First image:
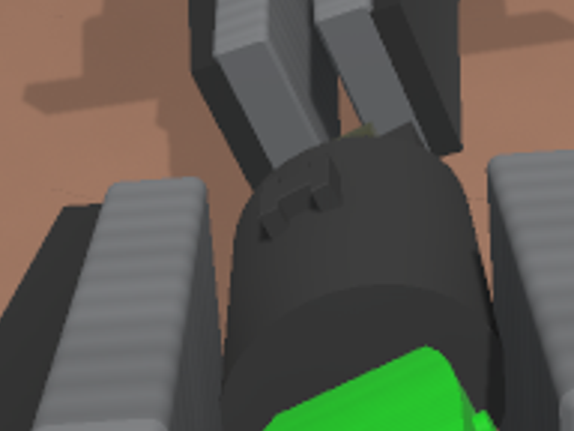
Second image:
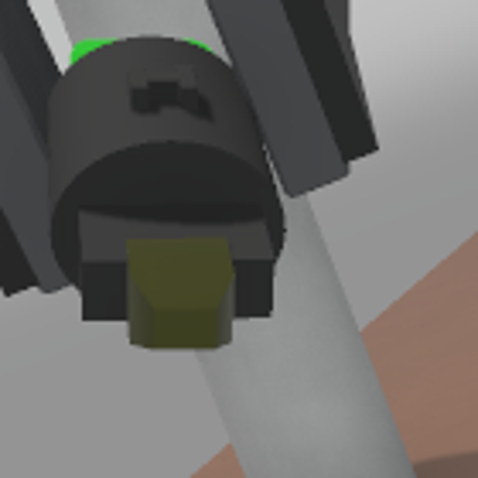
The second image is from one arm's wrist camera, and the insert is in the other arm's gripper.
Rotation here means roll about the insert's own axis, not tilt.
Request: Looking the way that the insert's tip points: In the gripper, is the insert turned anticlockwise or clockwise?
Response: anticlockwise
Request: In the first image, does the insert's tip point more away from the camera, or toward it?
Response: away
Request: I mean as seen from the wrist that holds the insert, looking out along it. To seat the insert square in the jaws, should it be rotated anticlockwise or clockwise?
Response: clockwise
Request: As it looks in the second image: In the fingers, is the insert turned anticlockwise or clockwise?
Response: clockwise
